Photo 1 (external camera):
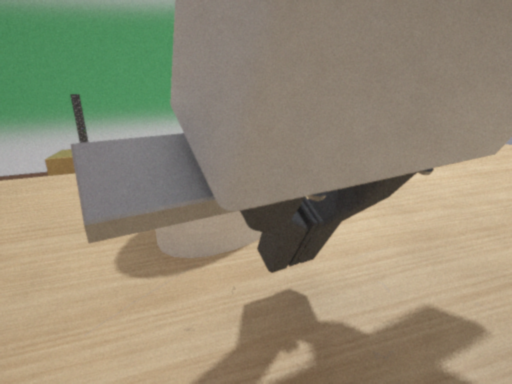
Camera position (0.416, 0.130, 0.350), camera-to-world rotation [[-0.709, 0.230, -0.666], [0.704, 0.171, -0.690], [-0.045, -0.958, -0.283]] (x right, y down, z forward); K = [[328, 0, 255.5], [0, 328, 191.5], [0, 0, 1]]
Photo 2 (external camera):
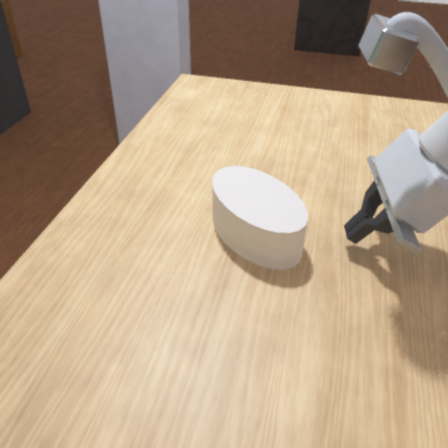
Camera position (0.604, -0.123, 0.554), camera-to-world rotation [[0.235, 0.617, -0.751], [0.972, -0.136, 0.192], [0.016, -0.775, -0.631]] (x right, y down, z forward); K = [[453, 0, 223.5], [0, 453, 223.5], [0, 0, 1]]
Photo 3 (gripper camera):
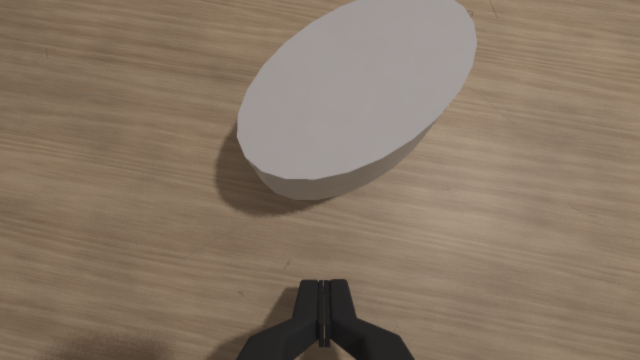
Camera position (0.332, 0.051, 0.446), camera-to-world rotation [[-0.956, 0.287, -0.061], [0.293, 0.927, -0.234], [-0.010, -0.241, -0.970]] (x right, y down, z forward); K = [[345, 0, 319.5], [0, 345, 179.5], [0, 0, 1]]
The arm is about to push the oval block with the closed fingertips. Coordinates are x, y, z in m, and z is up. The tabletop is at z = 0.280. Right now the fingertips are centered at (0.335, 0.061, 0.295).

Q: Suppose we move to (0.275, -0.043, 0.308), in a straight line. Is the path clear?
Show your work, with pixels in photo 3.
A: Path of the gripper's tip: (323, 290) to (380, 27)
Height above the table: 0.015 m to 0.028 m
After 0.039 m, a finger hits the oval block at (323, 188).
Answer: No
